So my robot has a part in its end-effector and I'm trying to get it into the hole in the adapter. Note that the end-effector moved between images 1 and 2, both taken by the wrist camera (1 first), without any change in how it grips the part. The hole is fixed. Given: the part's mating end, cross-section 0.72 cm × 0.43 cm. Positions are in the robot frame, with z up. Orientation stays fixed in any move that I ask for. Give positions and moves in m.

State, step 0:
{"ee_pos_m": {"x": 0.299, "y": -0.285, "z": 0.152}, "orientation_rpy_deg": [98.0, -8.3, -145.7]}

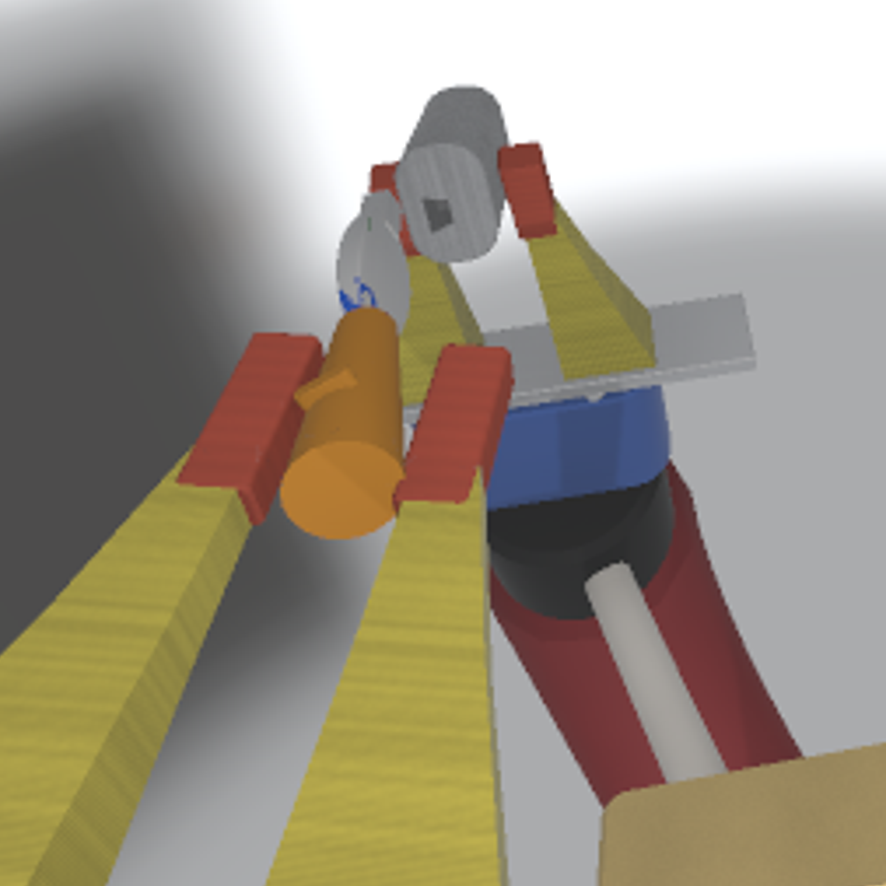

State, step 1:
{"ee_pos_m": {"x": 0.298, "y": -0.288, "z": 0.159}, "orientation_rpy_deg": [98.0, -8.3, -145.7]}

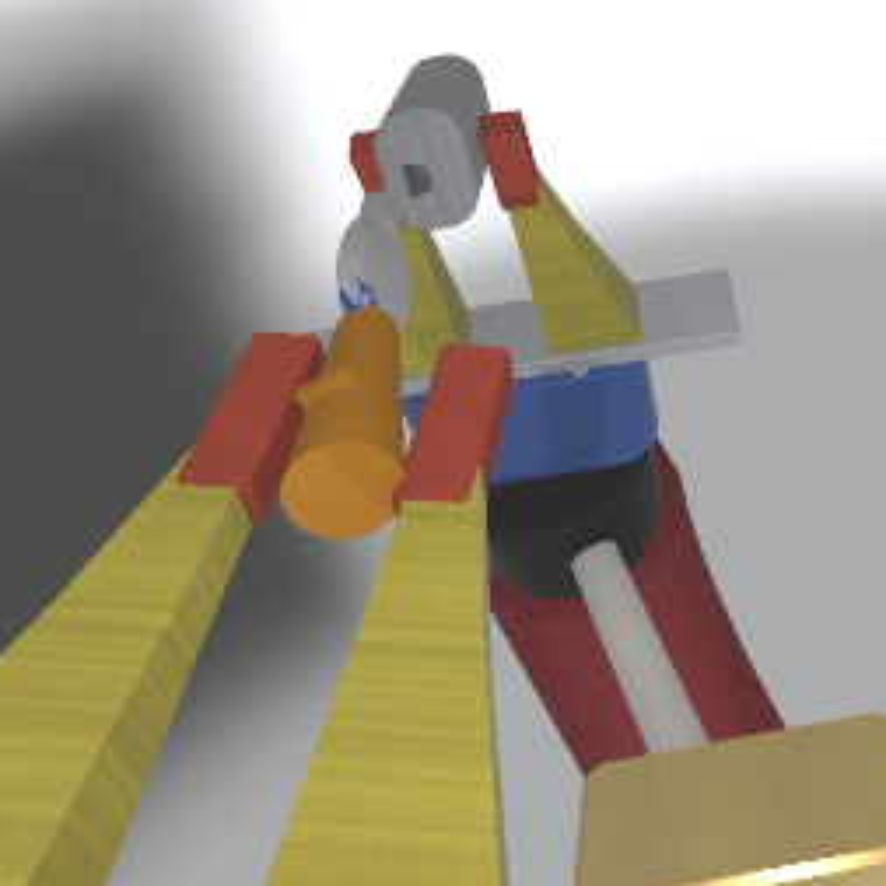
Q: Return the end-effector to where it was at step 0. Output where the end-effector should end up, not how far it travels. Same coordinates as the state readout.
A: {"x": 0.299, "y": -0.285, "z": 0.152}
